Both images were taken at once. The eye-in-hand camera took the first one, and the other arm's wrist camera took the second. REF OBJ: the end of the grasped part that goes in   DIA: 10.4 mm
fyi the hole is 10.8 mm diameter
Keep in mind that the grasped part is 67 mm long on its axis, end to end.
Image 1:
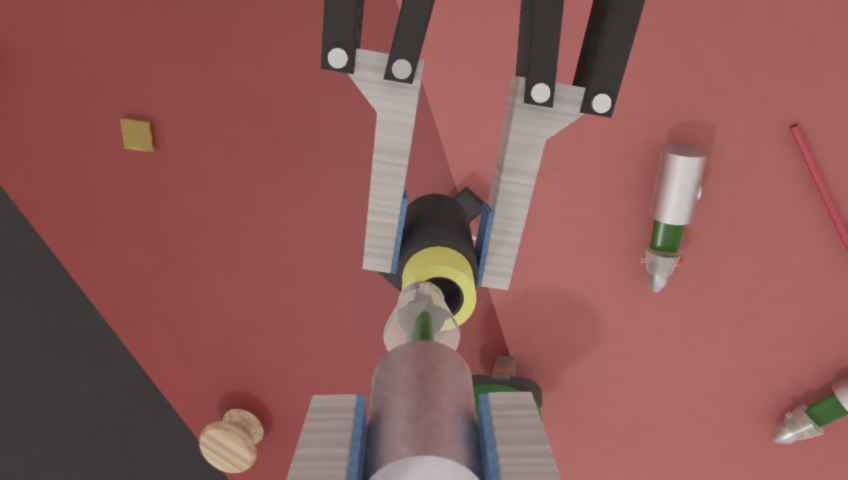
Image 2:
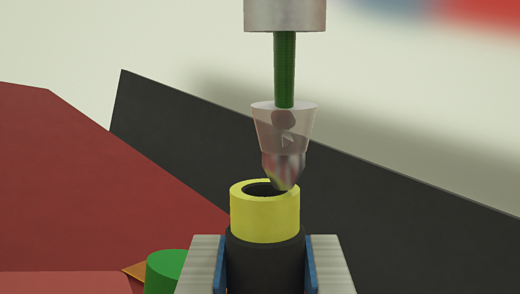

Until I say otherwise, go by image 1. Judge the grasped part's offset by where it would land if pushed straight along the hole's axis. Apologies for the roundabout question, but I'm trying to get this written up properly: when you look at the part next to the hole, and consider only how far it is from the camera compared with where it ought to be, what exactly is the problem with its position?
It's too close to the camera

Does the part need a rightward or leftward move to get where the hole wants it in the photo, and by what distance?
Rightward, 4 mm

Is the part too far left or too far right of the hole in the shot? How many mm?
Left, 4 mm

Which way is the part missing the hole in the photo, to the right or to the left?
It's missing it to the left.
